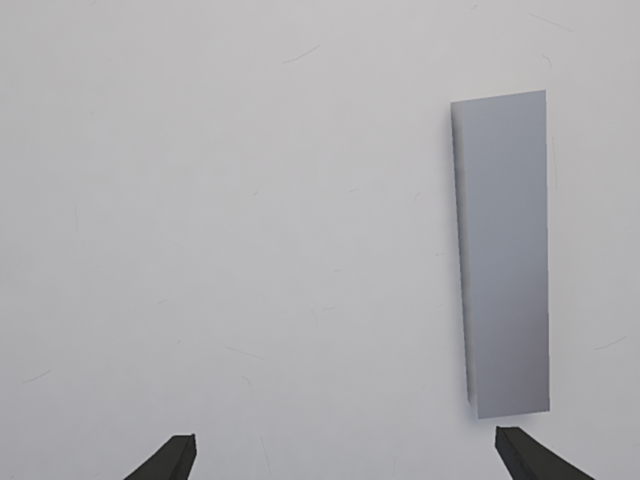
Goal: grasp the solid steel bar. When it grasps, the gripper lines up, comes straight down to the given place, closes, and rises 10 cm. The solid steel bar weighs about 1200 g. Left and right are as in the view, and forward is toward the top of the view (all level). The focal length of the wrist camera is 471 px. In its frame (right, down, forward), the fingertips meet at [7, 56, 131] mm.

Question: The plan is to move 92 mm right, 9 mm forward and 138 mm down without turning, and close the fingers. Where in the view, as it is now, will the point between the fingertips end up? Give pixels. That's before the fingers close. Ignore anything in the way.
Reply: [496, 264]

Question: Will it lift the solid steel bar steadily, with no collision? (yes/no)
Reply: yes

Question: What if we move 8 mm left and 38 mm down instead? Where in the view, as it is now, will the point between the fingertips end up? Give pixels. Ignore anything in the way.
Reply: [317, 370]

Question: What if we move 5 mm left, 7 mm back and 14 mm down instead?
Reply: [326, 429]

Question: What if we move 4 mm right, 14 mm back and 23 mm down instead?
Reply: [353, 430]

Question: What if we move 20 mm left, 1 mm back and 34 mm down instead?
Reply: [283, 380]
